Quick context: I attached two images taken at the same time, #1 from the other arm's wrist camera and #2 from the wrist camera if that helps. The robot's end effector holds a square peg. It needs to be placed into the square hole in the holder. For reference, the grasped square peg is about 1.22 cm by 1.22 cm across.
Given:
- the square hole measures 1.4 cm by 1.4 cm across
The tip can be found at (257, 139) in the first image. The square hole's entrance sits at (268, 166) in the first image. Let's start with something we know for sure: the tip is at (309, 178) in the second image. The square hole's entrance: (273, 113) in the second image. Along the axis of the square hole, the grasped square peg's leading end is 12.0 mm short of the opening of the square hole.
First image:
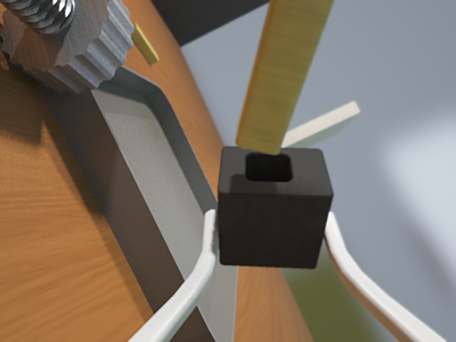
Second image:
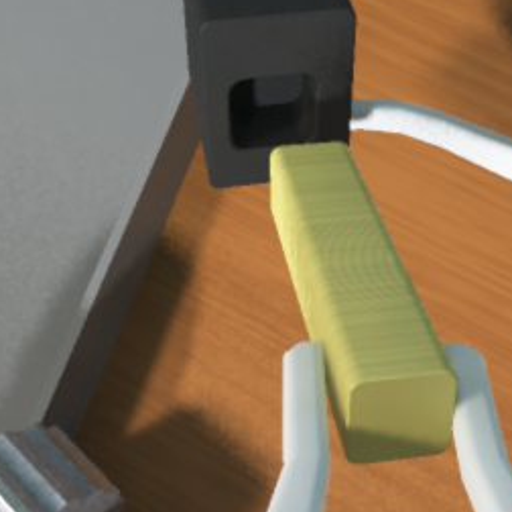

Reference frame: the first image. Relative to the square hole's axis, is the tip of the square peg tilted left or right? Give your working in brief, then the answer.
Tip at (257, 139)
30 mm back along its center line: (290, 31)
If it were straight, that would be at (263, 28)
The difference has a component of 27.4 px right
At about 4.43 px/mm, that's 27.4 / 4.43 = 6.2 mm
Its rear end leans asin(6.2 / 30) = 12° that way, so its tip points left
So: left
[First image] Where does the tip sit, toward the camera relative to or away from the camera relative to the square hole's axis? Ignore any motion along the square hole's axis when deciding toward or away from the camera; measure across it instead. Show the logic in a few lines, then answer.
The first image: tip at (257, 139), square hole at (268, 166)
The second image: tip at (309, 178), square hole at (273, 113)
Let g be the gap along the axis, d the offset away from the first image's camera, and s the offset to the right in the first image
s ≈ -3.7 mm
In the first image it looks 7.2 mm out along the axis: 0.8 g + 0.6 d + 0.01 s = 7.2
In the second image it looks 2.7 mm across the axis (right is positive): -0.96 d + 0.27 s = 2.7
Solving: g = 11.9 mm, d = -3.9 mm
So: toward
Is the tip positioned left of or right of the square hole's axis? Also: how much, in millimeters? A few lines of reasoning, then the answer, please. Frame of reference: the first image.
Tip at (257, 139), square hole at (268, 166)
Gap along the axis ≈ 12.0 mm
Pushed straight in, it lands at (255, 173)
Its miss has a component of 12.3 px left
Scale that way ≈ 3.32 px/mm
Offset = 12.3 / 3.32 = 3.7 mm
So: left, 3.7 mm
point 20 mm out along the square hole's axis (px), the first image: (273, 108)
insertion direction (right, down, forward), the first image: [0.00, 0.79, 0.62]
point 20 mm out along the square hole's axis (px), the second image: (296, 196)
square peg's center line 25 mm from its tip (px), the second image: (343, 267)
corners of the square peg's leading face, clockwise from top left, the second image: (270, 146), (349, 139), (347, 209), (270, 216)
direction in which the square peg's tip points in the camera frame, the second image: [-0.16, -0.49, 0.86]
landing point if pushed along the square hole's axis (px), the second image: (295, 131)
